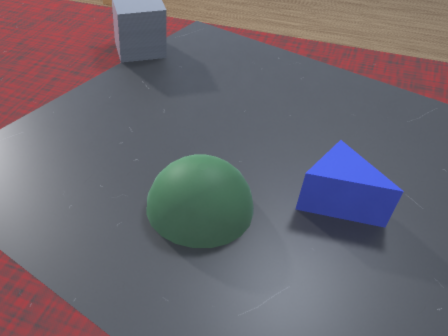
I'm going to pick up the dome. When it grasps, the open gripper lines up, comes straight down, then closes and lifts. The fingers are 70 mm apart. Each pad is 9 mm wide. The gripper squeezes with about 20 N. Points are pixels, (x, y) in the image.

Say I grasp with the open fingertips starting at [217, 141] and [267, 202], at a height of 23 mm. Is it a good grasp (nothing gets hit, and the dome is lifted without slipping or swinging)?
No.
